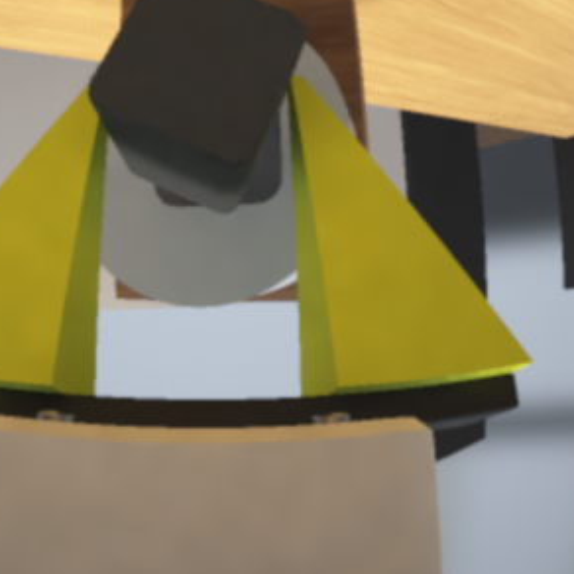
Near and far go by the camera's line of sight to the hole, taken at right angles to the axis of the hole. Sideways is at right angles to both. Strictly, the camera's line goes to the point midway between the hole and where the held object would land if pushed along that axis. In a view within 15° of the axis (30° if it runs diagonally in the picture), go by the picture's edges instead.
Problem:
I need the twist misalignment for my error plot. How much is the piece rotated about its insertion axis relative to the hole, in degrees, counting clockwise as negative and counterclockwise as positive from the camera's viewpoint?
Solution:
-25°

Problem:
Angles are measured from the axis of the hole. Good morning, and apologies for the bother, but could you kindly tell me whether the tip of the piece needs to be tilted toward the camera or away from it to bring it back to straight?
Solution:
Toward

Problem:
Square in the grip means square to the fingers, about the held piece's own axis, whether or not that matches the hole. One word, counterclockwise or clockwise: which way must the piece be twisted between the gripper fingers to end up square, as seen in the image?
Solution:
counterclockwise

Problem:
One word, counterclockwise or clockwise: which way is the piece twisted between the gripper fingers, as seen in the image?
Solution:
clockwise

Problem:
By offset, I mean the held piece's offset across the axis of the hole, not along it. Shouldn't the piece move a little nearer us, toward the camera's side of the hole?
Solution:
No

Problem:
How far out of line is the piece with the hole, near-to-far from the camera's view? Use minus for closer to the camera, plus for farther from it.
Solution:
-1.5 mm

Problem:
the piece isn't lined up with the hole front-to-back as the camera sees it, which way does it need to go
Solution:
back, away from the camera

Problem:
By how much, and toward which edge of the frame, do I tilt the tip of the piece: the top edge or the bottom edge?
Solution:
14° toward the top edge

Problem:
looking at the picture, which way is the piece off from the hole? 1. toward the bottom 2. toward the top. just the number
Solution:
1
